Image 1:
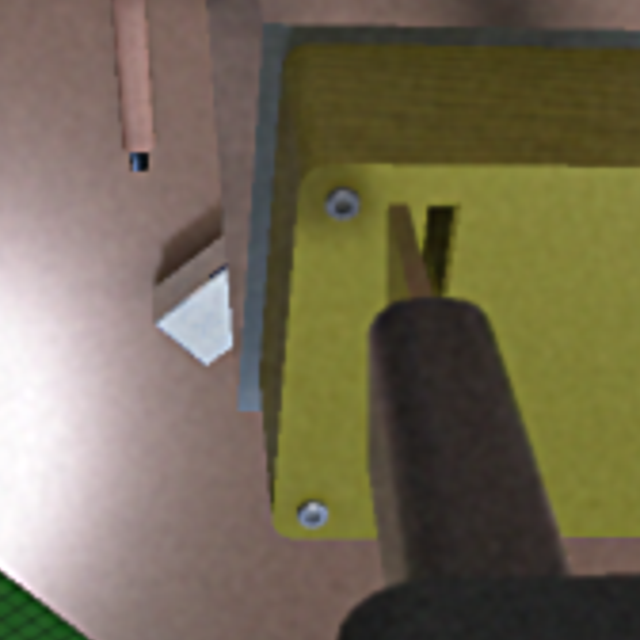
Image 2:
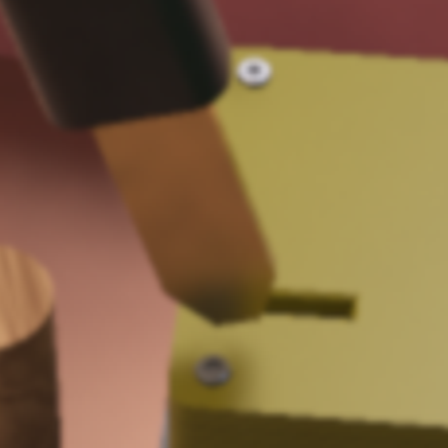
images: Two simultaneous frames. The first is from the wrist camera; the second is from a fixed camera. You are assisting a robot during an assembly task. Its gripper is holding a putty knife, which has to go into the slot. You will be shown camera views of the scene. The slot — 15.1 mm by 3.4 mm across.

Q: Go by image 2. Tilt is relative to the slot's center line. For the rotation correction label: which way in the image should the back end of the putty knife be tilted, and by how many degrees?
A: Right, 15.0°
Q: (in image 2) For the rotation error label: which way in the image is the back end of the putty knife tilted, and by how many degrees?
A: Left, 15.0°
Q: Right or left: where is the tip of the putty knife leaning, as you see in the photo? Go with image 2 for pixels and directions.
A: right
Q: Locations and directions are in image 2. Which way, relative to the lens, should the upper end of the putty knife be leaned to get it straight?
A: Away from the lens
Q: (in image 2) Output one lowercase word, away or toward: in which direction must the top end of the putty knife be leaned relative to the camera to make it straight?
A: away
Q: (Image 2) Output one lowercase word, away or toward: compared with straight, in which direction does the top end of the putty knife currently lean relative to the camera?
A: toward
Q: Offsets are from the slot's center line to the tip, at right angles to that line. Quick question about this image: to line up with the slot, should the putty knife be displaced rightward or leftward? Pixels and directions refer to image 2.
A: It should be displaced rightward.
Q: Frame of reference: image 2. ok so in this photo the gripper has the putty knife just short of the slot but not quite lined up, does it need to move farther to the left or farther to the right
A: farther to the right
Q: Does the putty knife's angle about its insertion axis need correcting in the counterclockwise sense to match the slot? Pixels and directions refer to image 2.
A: No.
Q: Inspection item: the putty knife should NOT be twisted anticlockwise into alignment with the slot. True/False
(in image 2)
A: True
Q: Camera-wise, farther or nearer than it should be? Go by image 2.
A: Nearer
